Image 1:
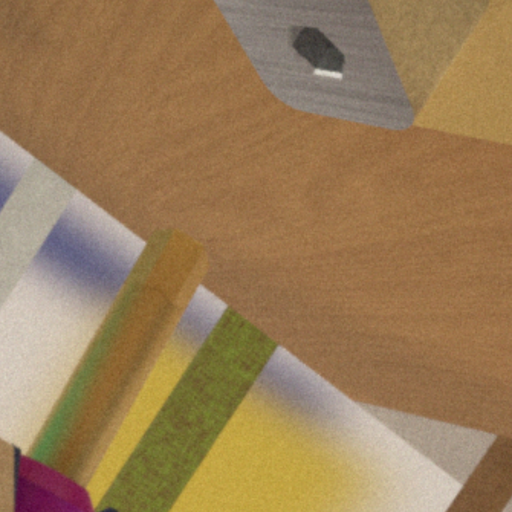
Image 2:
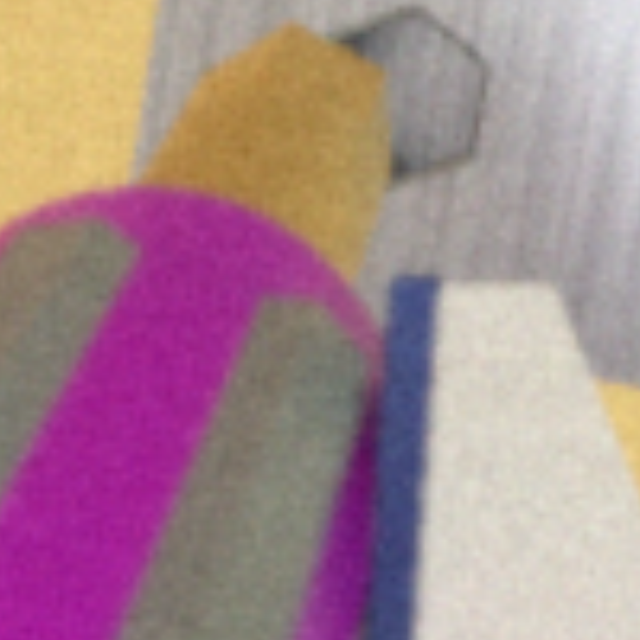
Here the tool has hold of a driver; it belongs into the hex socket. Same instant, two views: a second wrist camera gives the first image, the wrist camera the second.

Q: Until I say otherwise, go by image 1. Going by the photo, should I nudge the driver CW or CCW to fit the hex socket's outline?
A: Nudge it 11° CW.
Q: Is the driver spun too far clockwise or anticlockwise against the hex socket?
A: anticlockwise
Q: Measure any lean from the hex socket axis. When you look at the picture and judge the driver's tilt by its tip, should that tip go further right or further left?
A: The tip should go further right.
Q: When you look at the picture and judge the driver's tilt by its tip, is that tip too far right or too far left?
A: The tip is too far left.
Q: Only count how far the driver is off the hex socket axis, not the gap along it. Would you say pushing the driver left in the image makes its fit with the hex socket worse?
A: Yes
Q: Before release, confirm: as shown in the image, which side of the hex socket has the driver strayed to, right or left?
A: Left
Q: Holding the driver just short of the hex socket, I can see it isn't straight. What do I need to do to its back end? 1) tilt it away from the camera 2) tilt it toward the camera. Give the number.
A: 1
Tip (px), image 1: [184, 244]
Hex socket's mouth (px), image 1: [315, 52]
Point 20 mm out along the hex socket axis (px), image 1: [238, 170]
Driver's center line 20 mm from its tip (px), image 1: [118, 360]
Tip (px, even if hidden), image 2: [299, 119]
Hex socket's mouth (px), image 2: [399, 97]
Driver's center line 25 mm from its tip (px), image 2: [223, 281]
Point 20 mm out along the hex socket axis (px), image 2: [339, 118]
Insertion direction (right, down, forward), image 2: [0.06, -0.14, 0.99]
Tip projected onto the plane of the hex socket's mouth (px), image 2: [407, 85]
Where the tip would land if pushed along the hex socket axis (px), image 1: [310, 49]
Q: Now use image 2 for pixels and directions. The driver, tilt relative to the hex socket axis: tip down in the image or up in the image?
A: Up
